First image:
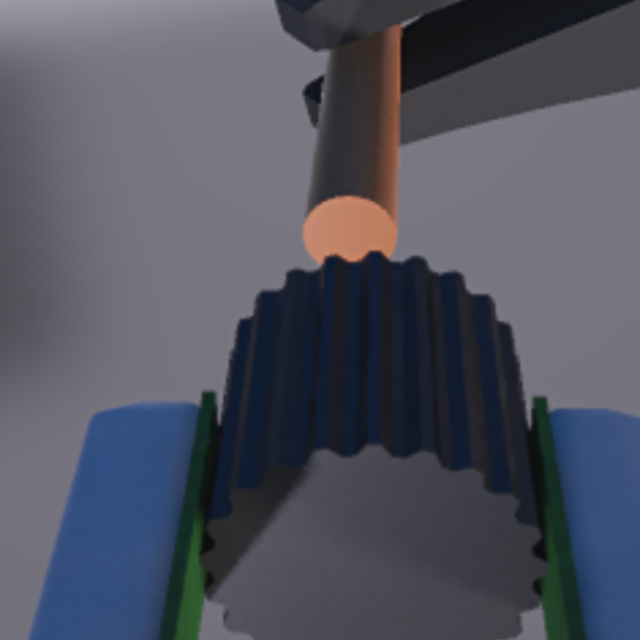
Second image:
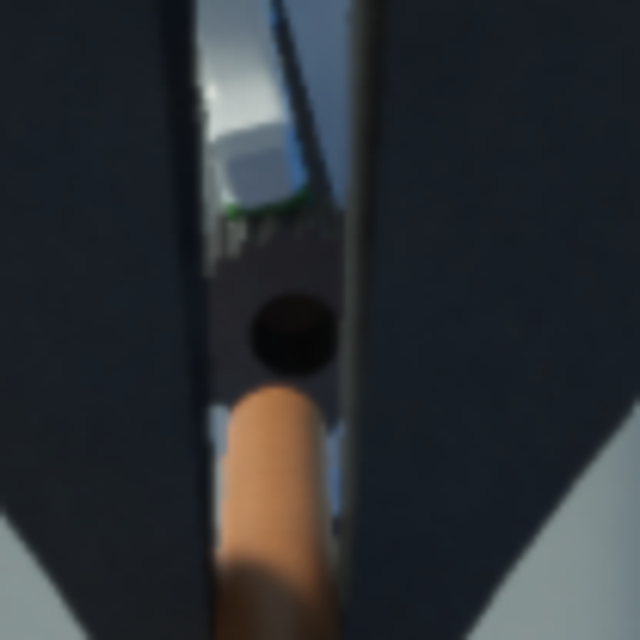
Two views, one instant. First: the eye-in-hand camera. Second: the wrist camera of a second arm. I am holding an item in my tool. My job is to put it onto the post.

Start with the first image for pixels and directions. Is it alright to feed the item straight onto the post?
No. Shift the item 2.6 mm left and 2.6 mm away from the camera. Then guide it straight on.
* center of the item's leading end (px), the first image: (374, 366)
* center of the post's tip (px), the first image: (349, 235)
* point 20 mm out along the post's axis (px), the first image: (337, 400)
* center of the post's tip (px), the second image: (276, 434)
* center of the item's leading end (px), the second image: (295, 336)
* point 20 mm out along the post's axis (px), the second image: (276, 365)
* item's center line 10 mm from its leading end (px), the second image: (291, 306)
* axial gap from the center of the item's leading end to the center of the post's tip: 19.1 mm
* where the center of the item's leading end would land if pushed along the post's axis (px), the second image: (297, 399)
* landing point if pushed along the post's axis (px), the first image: (380, 213)

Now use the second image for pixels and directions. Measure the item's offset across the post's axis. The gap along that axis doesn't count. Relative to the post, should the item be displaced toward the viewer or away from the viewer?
Away from the viewer

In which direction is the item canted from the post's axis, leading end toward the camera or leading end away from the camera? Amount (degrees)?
away, 1°
